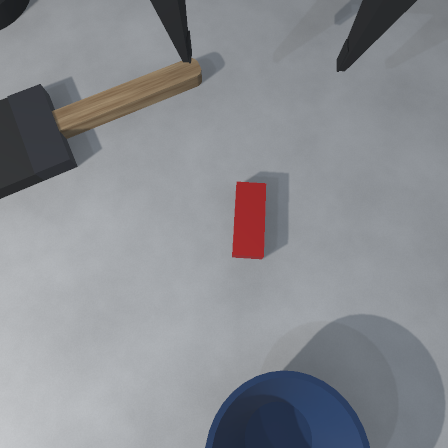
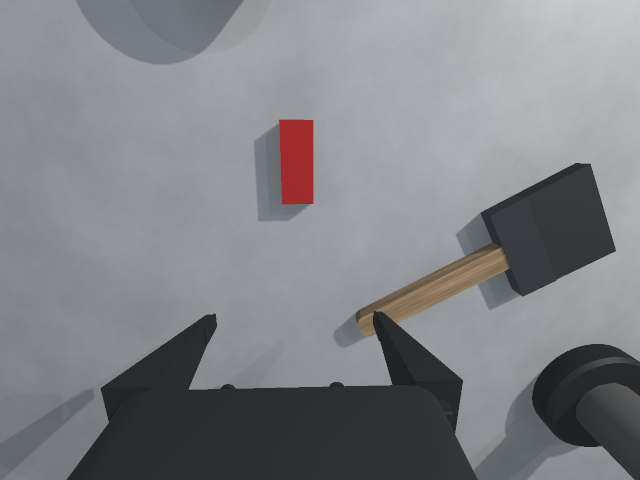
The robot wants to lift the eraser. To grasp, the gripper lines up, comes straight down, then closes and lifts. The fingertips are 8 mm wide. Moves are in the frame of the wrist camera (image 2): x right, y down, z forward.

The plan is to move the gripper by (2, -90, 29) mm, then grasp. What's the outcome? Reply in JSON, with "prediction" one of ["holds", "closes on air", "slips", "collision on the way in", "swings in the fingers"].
{"prediction": "closes on air"}

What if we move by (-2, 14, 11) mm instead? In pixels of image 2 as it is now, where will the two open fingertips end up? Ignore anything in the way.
(219, 339) and (366, 337)

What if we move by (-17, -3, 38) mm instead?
(210, 301) and (337, 299)

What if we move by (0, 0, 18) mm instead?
(226, 312) and (367, 309)
